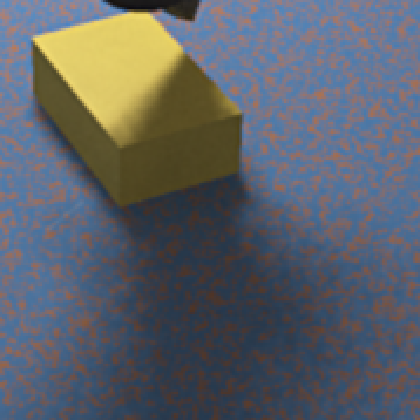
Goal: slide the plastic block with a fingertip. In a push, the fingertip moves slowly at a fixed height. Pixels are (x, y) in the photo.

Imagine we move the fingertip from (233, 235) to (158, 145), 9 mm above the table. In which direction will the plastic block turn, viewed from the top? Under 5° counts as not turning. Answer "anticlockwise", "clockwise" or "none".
none
